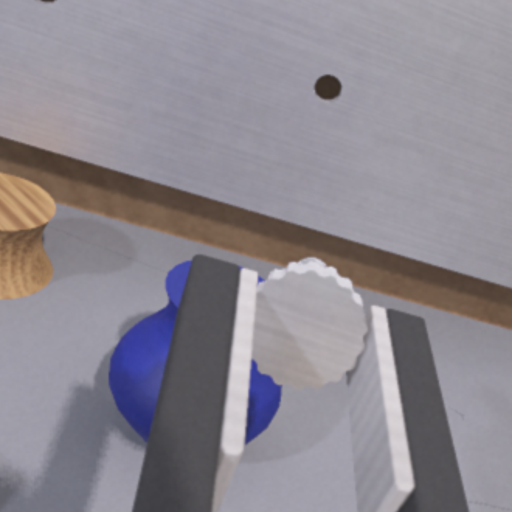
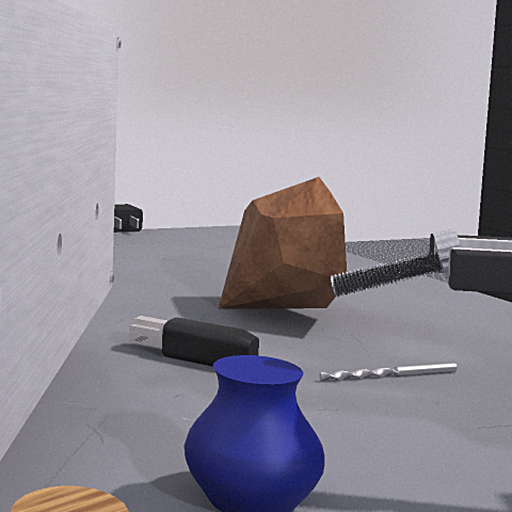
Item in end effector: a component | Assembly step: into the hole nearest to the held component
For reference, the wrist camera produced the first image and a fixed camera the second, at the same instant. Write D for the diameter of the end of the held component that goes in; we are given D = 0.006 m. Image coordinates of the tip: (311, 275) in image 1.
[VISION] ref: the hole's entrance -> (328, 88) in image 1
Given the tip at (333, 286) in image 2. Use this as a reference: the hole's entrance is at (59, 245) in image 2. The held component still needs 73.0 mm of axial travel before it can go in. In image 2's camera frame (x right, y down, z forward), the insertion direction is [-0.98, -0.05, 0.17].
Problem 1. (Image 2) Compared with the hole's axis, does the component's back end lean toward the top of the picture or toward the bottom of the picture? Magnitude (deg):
17 degrees up
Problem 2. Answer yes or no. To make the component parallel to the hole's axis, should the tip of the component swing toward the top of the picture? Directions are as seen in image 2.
yes
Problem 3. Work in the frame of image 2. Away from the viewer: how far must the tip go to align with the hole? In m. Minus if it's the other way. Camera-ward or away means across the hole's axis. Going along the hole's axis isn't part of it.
0.0019
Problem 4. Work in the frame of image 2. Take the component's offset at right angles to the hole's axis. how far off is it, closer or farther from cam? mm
closer, 1.9 mm
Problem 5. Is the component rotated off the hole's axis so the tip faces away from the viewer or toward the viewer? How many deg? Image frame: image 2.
13 degrees away
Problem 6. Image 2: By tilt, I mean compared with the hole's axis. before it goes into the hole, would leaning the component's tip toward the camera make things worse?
no
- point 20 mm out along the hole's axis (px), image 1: (331, 120)
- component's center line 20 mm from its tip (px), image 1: (307, 306)
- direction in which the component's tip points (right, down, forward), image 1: [-0.04, -0.29, 0.96]
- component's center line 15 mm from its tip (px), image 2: (392, 272)
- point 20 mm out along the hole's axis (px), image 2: (131, 249)
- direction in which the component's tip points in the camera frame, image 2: [-0.90, 0.27, 0.34]
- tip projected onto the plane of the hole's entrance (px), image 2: (56, 269)
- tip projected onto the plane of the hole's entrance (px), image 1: (306, 108)
